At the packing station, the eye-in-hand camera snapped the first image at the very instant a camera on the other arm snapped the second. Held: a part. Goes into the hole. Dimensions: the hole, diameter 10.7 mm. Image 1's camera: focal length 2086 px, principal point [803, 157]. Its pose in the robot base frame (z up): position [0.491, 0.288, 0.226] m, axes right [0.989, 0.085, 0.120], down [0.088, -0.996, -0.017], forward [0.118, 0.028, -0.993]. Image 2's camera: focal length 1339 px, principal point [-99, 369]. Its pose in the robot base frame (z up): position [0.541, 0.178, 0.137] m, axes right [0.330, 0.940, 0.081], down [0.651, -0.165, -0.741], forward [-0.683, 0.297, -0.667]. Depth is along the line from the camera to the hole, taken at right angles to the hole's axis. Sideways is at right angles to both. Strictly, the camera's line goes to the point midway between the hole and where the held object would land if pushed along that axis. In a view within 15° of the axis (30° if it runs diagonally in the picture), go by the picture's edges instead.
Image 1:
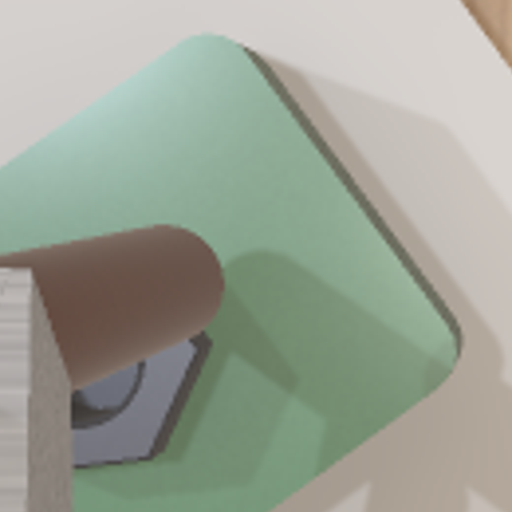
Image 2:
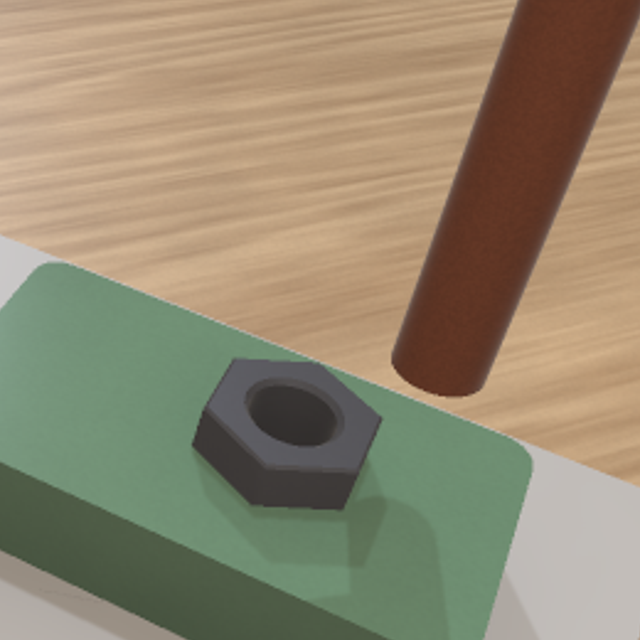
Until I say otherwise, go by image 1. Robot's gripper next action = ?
Swing the part's tail end 2 degrees to the right, pivoting on its tip. Move the part 10.0 mm to the left and 7.6 mm toward the bottom of the picture. Then slide it straight in.
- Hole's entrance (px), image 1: [76, 363]
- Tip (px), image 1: [162, 284]
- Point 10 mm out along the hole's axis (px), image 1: [50, 372]
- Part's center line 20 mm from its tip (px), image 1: [102, 304]
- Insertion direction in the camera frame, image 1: [-0.12, 0.02, 0.99]
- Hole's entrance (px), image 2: [294, 411]
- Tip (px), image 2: [438, 366]
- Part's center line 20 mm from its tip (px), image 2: [497, 215]
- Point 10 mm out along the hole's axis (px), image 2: [318, 348]
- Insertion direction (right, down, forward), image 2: [-0.08, 0.74, 0.67]
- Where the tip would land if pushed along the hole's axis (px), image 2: [398, 452]
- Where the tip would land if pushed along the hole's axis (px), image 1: [190, 278]

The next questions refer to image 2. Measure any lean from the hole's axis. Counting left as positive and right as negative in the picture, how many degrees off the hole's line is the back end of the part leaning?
3°
